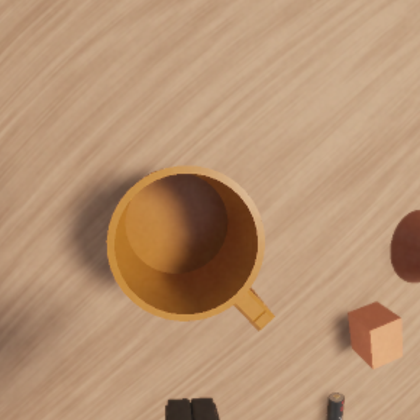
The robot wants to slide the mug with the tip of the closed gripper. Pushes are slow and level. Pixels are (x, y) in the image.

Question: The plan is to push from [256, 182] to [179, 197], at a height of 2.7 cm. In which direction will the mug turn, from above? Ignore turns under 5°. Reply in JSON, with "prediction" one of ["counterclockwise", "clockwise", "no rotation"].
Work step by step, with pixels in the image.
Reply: In the image, it goes mostly left.
The center of mass is at [187, 238].
The push's line passes above the center of mass.
Pushing left, above the center of mass, turns it counterclockwise.
Answer: {"prediction": "counterclockwise"}
